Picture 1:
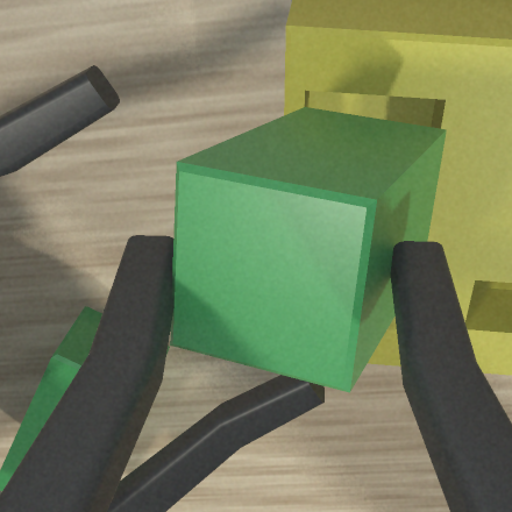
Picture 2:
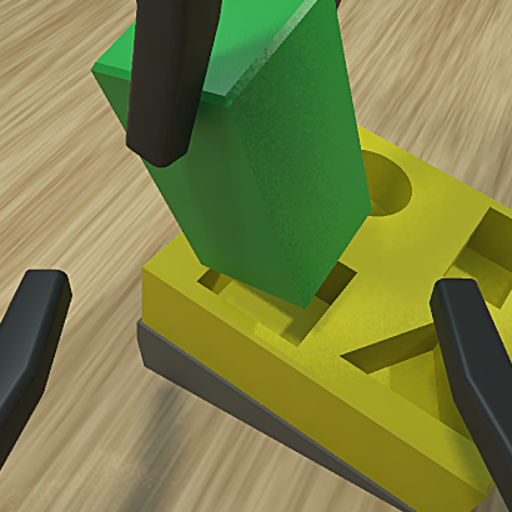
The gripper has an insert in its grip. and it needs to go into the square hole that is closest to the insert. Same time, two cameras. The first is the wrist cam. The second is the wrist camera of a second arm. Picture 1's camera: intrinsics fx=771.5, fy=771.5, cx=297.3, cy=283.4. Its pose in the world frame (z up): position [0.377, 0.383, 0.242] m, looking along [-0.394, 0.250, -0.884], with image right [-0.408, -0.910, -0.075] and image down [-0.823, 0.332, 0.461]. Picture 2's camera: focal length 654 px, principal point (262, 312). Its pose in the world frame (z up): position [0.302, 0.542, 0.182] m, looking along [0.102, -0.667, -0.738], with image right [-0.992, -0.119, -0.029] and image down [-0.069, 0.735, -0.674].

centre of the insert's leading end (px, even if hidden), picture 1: (365, 187)
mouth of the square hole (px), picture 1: (368, 156)
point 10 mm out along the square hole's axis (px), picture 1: (368, 176)
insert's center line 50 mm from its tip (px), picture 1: (298, 248)
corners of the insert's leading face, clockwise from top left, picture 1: (310, 111), (441, 133), (419, 262), (297, 236)
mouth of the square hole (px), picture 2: (279, 276)
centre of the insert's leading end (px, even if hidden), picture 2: (286, 240)
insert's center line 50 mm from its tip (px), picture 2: (234, 97)
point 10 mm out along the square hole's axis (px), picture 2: (285, 255)
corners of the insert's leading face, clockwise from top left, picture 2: (270, 182), (366, 214), (304, 306), (208, 265)
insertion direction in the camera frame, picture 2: [-0.15, 0.57, 0.81]
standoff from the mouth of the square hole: 1.64 cm
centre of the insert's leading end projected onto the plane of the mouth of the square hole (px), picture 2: (276, 276)
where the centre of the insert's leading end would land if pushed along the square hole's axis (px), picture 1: (366, 153)
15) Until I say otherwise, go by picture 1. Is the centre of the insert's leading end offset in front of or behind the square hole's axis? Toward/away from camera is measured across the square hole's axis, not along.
in front
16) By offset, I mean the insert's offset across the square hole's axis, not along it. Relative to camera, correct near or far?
Far
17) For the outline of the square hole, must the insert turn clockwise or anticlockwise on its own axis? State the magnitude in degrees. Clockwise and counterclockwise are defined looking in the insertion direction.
0.0 degrees
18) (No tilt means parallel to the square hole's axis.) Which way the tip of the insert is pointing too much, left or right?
It points too much to the right.
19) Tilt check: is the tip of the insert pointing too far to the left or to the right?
right
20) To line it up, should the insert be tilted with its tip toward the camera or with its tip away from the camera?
Tilt it 19.0° with its tip toward the camera.
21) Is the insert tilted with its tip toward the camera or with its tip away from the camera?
It's tilted 19.0° with its tip away from the camera.
